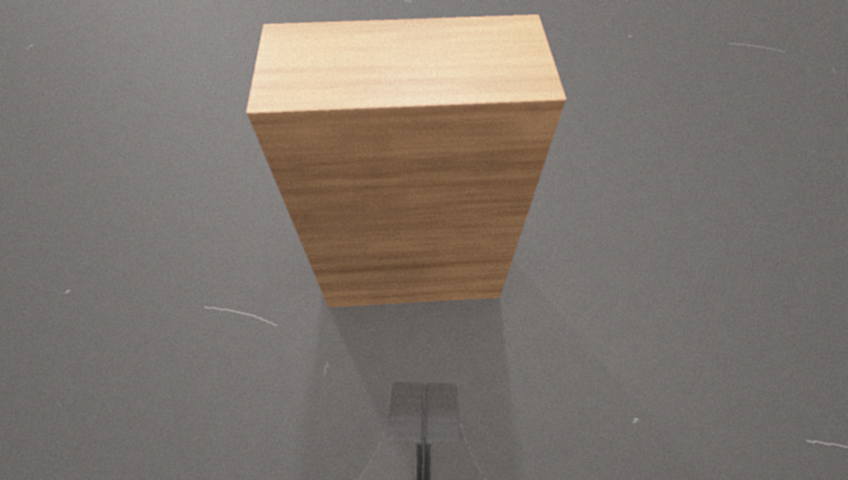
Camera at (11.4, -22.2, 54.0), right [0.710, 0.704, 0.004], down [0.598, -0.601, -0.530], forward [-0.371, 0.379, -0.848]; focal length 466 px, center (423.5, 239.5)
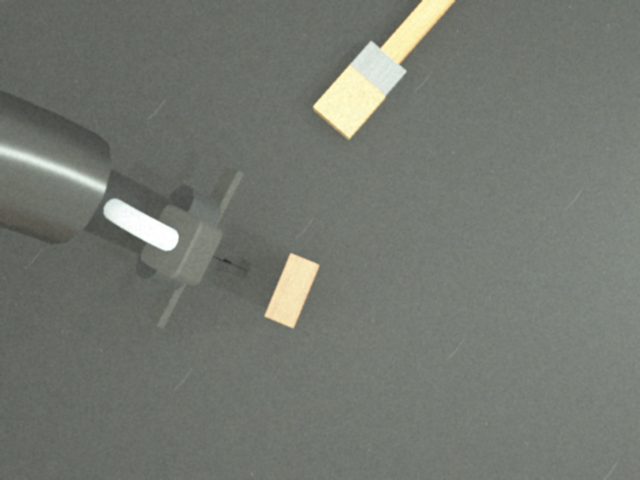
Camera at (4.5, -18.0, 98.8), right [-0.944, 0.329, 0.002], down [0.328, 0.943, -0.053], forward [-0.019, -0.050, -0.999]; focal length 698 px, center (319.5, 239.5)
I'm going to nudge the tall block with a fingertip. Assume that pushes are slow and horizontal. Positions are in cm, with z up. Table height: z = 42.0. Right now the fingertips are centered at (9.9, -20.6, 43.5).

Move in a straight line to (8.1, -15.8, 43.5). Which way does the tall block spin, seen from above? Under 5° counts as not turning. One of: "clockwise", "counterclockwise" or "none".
counterclockwise

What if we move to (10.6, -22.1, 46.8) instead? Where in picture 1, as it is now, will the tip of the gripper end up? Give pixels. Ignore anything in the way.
(385, 474)

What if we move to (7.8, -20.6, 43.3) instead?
(363, 346)
